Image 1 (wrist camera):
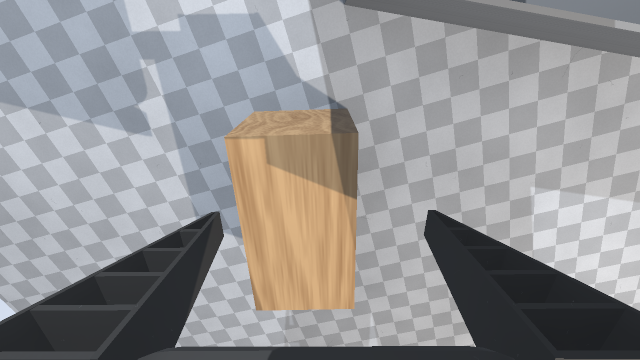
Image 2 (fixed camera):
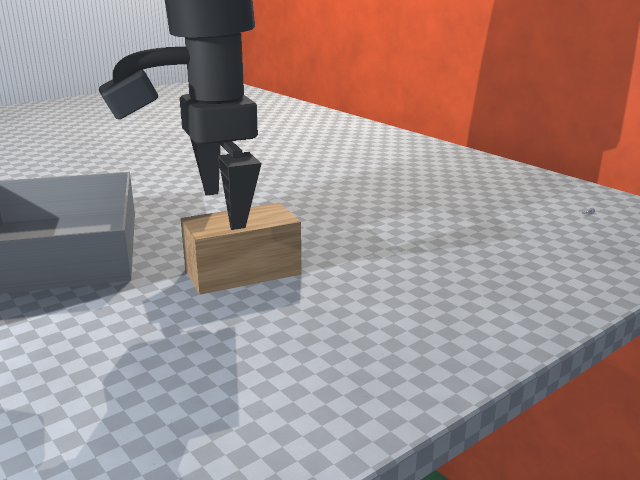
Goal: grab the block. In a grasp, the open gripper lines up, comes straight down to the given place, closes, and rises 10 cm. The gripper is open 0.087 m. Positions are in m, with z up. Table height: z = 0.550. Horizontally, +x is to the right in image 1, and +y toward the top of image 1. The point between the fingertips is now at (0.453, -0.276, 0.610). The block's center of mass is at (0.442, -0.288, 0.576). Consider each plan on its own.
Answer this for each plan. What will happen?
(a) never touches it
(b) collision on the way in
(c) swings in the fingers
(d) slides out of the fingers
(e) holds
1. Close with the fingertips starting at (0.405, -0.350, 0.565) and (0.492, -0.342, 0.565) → d
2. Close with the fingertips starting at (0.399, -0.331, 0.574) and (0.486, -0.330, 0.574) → e
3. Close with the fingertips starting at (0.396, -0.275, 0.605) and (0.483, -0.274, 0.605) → a
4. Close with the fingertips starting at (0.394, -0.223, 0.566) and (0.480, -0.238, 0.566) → d
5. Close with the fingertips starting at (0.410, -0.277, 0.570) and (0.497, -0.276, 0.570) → e
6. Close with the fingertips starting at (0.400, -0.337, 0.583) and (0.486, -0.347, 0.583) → d
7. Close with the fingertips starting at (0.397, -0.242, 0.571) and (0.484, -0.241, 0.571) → e
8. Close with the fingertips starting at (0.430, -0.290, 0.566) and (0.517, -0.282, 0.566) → b
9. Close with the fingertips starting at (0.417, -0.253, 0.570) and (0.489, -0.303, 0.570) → b
